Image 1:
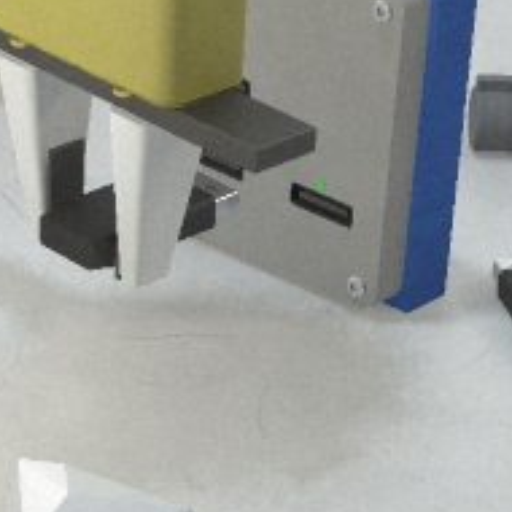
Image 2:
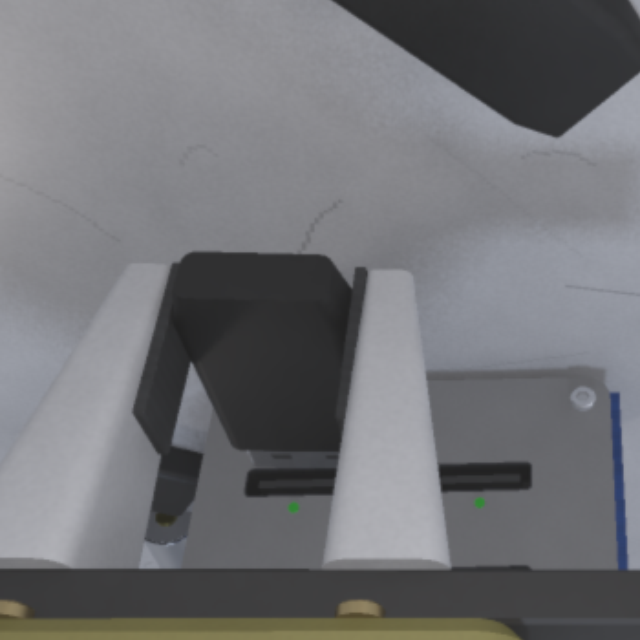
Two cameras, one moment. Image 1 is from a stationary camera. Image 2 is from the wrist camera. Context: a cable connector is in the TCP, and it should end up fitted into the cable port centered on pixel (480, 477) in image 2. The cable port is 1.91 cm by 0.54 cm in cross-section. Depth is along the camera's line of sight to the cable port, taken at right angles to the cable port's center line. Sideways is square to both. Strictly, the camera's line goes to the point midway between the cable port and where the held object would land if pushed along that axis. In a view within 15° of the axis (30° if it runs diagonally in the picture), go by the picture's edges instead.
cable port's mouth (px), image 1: (214, 158)
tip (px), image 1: (210, 187)
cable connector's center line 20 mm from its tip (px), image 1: (147, 211)
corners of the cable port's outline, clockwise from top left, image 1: (186, 136), (243, 161), (242, 181), (185, 156)
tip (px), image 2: (315, 454)
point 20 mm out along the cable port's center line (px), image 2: (469, 425)
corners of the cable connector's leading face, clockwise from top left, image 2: (257, 440), (376, 441), (373, 469), (252, 468)
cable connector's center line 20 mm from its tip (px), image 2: (291, 385)
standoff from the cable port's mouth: 28.1 mm
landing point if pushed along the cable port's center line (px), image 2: (352, 524)
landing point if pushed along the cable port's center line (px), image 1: (288, 155)
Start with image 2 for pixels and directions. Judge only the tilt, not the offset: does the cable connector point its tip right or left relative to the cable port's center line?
left
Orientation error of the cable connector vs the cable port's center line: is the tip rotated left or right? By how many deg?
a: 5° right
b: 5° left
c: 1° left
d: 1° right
b
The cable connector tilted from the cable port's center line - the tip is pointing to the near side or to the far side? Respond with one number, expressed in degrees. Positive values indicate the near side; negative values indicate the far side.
0
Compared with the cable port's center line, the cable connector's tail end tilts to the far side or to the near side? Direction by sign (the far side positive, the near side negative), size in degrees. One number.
0
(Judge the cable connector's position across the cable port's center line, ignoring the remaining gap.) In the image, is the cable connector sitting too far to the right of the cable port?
No
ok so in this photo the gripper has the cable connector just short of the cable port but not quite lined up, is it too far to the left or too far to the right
too far to the left
